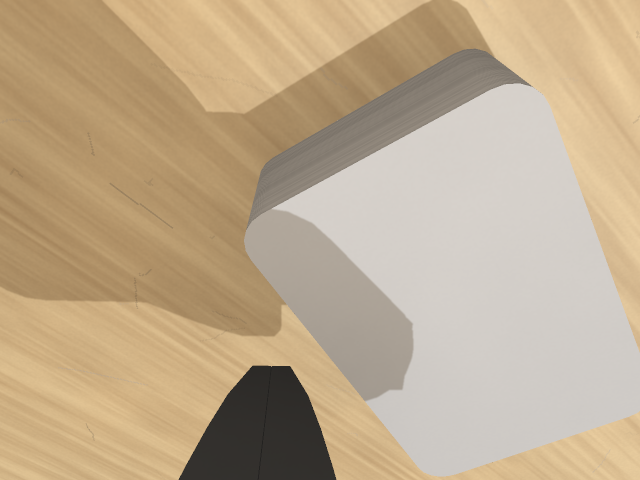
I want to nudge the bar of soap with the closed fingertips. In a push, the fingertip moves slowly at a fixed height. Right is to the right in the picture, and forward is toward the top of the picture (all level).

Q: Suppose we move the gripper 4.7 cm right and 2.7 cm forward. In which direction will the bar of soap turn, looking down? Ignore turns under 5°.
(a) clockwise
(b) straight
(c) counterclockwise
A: b
